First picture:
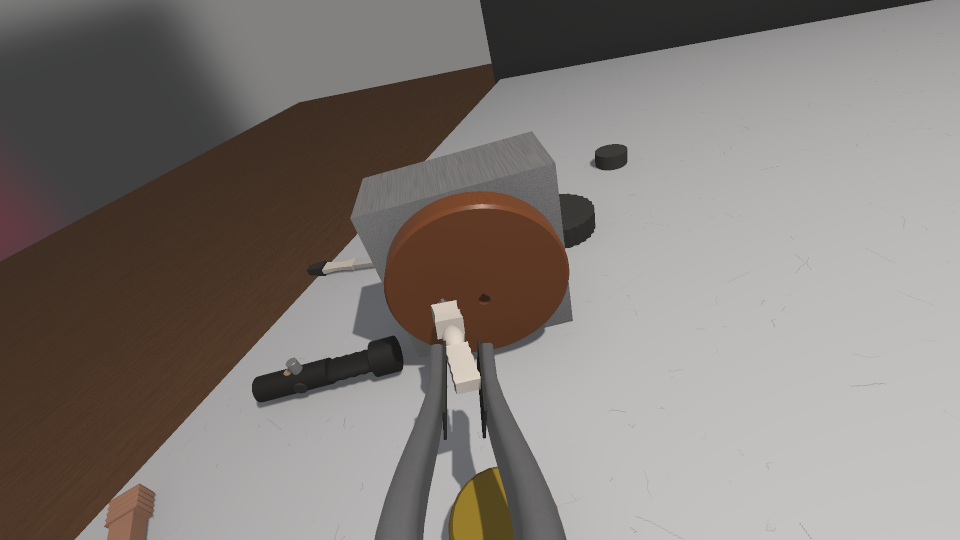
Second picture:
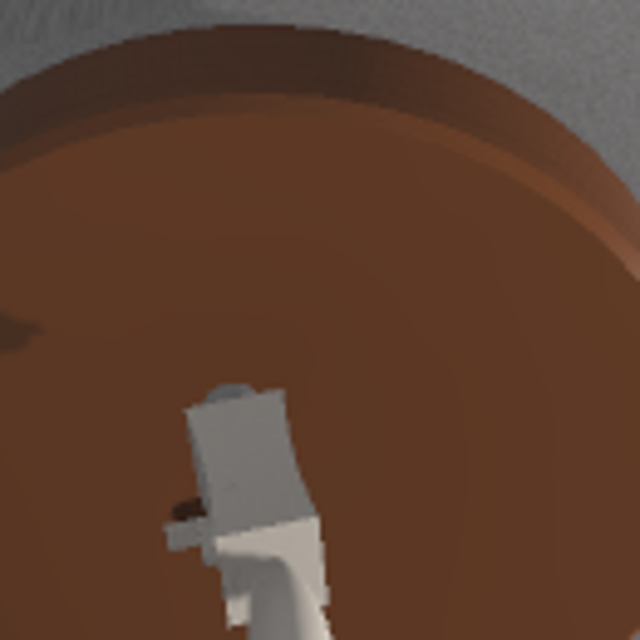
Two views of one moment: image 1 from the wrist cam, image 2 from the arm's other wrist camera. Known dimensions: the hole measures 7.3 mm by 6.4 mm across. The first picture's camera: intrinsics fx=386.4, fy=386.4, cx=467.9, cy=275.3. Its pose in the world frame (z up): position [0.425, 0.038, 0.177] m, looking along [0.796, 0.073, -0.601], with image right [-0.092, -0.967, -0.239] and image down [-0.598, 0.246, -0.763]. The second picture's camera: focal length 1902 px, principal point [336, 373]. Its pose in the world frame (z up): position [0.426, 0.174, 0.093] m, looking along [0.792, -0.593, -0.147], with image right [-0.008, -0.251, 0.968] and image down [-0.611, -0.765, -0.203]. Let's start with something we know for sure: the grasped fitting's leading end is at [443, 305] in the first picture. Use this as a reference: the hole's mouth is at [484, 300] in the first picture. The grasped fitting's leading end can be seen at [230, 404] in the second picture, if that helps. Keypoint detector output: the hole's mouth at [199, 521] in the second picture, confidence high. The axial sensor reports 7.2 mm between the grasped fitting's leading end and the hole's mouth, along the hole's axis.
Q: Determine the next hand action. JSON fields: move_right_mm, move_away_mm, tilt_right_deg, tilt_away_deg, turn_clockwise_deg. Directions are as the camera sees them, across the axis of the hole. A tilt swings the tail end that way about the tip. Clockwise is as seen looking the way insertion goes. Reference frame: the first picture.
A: {"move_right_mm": 20.9, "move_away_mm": 6.4, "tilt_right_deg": -8, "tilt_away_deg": 11, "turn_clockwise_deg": -10}
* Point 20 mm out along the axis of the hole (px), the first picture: [489, 327]
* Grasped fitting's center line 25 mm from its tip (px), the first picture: [451, 333]
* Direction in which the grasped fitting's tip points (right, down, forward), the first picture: [-0.21, -0.41, 0.89]
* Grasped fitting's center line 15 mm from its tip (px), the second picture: [260, 521]
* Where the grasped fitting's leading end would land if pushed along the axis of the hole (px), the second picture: [233, 358]
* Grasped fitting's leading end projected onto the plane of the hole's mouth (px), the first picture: [442, 295]
